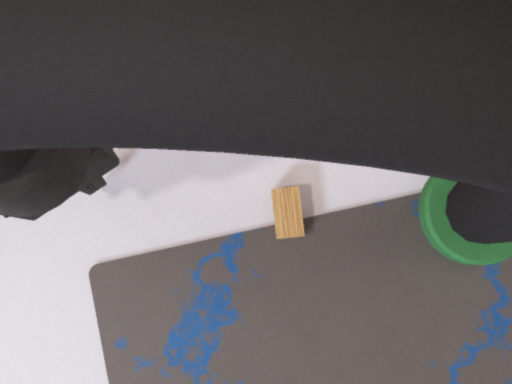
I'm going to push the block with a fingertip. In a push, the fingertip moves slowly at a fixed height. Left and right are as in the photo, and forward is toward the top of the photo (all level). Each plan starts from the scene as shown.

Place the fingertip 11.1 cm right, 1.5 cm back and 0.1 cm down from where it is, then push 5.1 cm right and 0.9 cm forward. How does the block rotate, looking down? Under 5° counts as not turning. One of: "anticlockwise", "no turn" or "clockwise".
clockwise

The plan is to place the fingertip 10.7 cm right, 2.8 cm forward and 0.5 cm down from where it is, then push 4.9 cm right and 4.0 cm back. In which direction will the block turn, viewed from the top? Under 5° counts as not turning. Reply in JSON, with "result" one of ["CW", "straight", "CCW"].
{"result": "CW"}

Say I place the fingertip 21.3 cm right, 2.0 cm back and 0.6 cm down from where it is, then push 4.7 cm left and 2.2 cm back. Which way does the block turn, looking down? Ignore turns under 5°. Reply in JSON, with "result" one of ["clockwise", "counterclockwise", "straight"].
{"result": "clockwise"}

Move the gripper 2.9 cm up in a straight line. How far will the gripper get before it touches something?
All the way

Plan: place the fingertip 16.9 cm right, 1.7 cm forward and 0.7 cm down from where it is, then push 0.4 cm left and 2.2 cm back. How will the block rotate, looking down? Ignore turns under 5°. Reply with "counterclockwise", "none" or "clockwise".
none

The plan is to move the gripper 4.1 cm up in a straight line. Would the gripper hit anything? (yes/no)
no

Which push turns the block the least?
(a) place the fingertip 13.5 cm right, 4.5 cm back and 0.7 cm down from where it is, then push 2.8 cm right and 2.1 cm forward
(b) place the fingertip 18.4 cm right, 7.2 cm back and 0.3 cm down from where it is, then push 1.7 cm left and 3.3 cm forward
(b)
